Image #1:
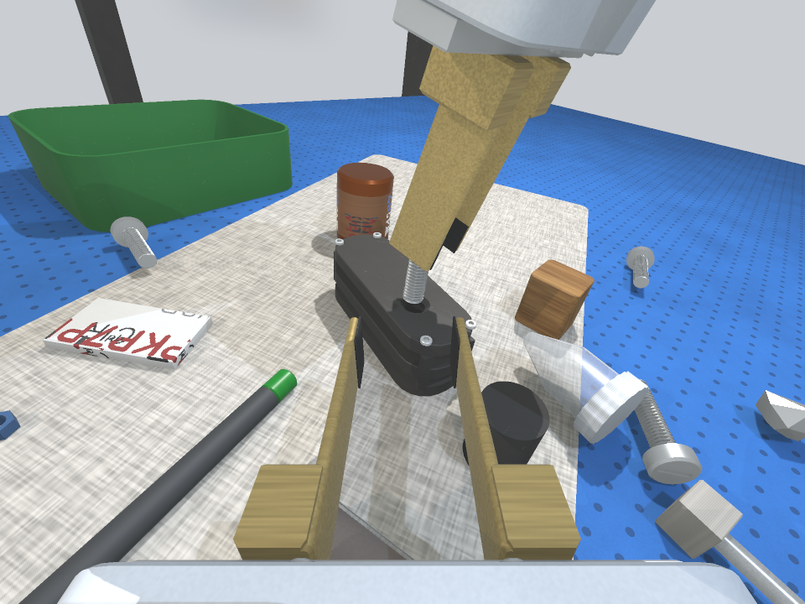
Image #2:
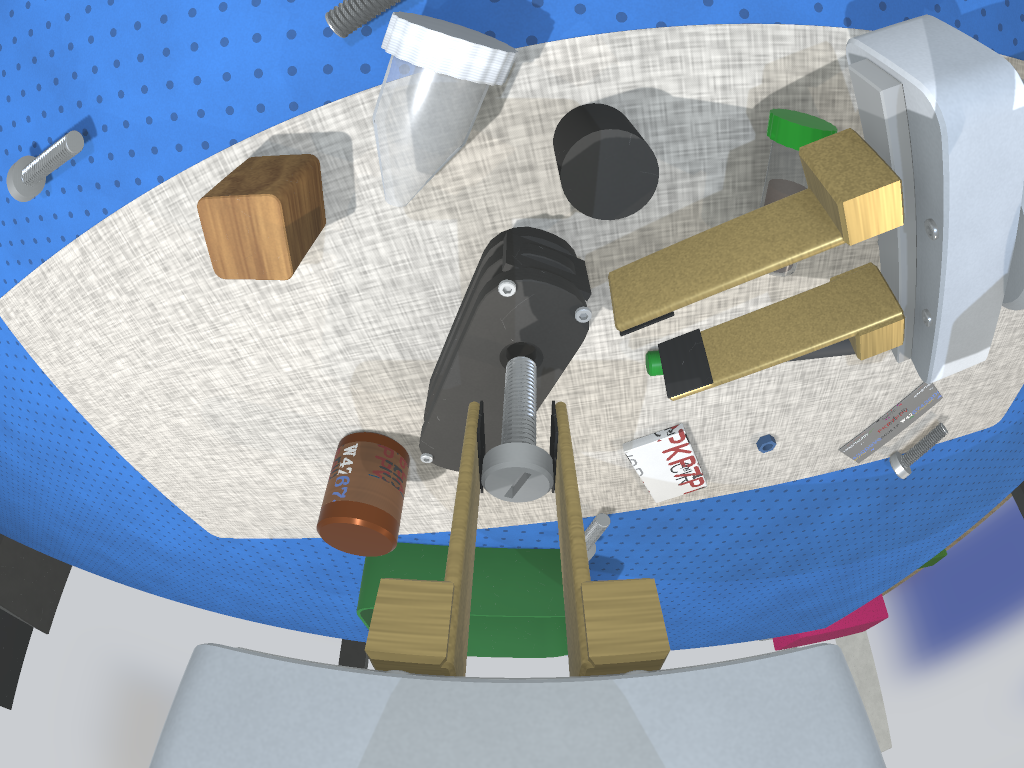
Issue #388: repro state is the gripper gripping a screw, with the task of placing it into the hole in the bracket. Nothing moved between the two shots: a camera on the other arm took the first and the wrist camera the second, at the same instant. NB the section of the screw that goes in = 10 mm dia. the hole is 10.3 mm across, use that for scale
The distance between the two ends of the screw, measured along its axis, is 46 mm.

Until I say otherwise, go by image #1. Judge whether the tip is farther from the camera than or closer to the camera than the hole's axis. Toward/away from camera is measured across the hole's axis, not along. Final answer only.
Farther
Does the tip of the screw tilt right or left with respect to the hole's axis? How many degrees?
1° left
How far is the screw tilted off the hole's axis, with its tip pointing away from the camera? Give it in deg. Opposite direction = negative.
-1
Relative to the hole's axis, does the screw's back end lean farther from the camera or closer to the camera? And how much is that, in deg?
1° farther
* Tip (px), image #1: [412, 298]
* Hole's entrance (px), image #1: [415, 303]
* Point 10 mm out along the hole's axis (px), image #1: [418, 286]
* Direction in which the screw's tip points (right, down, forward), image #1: [-0.14, 0.80, 0.59]
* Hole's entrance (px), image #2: [521, 358]
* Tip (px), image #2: [521, 366]
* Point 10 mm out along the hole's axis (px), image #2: [521, 379]
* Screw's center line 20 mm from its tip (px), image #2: [519, 412]
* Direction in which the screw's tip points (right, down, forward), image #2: [0.03, -0.70, 0.71]
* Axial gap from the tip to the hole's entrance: 2.3 mm
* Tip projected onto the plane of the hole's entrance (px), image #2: [521, 362]
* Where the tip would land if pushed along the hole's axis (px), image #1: [412, 301]
